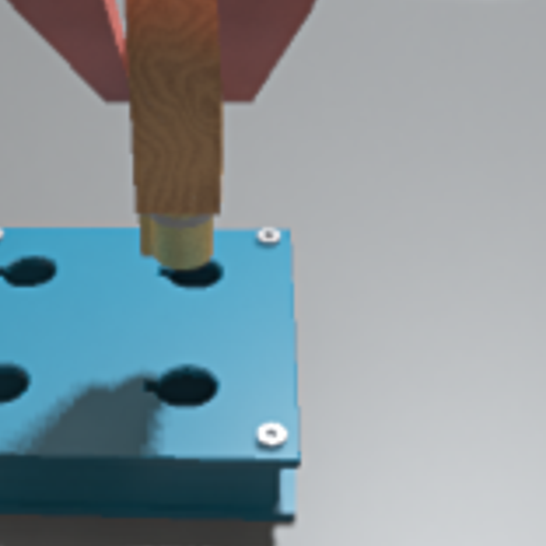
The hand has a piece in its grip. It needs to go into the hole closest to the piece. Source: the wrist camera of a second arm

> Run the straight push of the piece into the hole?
No. Shift the piece 11.1 mm toward the camera. Then push it straight in.
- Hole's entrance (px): (186, 385)
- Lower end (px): (182, 252)
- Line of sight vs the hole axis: 50°
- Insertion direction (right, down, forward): [0.01, 0.72, 0.69]
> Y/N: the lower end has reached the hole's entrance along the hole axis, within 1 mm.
No
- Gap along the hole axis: 25.2 mm
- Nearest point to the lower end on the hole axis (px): (184, 284)
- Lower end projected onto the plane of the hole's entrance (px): (184, 352)
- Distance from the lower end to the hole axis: 11.1 mm
